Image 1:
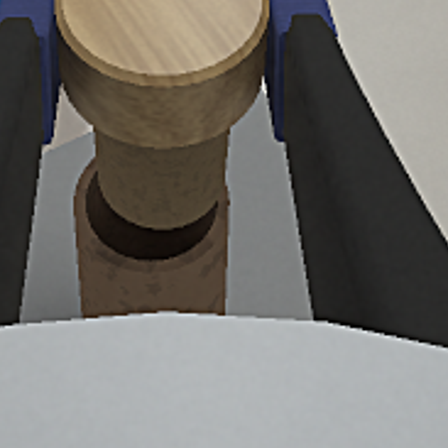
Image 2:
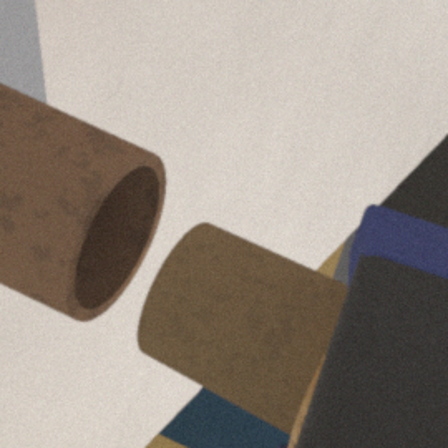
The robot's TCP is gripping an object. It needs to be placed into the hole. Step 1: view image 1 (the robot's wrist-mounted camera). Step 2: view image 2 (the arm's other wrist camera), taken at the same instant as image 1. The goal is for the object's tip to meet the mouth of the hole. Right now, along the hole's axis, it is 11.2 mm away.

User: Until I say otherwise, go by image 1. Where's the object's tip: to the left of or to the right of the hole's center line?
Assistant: Right
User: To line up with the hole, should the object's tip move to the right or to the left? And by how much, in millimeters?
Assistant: Left, 2 mm
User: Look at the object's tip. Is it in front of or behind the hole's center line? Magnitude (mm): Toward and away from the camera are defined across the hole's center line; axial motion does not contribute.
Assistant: In front, 3 mm
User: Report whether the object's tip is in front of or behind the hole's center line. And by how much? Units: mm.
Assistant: In front, 3 mm
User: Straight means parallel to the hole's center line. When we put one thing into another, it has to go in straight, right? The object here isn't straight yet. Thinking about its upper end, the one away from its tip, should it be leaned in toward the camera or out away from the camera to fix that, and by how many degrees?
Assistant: Out away from the camera, 2 degrees.
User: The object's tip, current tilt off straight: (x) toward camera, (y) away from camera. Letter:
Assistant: y
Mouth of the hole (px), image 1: (151, 199)
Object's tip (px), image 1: (161, 170)
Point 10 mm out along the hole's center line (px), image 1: (150, 159)
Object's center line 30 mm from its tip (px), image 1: (161, 38)
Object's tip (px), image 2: (177, 288)
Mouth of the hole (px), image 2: (118, 238)
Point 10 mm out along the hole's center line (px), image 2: (182, 268)
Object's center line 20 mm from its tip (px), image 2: (307, 353)
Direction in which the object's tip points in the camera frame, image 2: [-0.89, -0.44, 0.13]
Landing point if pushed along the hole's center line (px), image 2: (105, 254)
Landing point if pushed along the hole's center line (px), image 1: (161, 215)
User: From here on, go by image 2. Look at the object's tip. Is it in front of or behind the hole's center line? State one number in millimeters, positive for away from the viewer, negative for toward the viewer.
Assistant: -2
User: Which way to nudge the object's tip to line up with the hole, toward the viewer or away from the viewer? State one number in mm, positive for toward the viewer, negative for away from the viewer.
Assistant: -2
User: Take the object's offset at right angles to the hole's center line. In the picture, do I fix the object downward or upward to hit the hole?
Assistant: Fix it upward in the picture.
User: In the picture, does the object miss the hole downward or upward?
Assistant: It misses downward in the picture.
